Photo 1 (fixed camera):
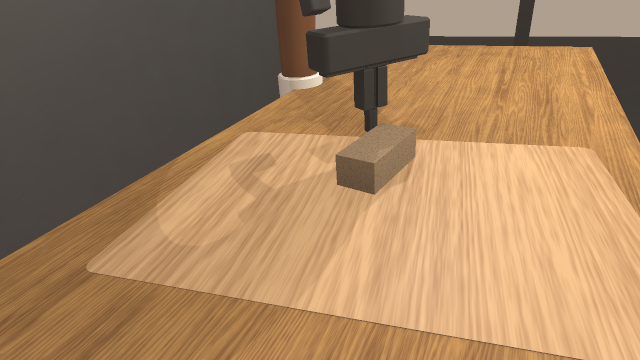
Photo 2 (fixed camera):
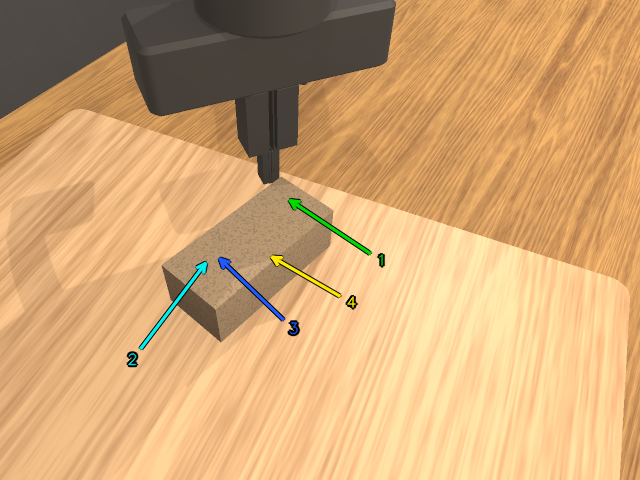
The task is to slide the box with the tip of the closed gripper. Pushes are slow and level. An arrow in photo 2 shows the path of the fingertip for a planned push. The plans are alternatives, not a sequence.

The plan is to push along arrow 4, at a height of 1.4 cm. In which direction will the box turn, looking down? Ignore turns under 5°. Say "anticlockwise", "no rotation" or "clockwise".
anticlockwise

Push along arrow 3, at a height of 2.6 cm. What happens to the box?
It slides, and turns clockwise by about 30° (seen from above).

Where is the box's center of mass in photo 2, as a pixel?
(253, 254)

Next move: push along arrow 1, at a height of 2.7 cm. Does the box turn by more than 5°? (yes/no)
yes
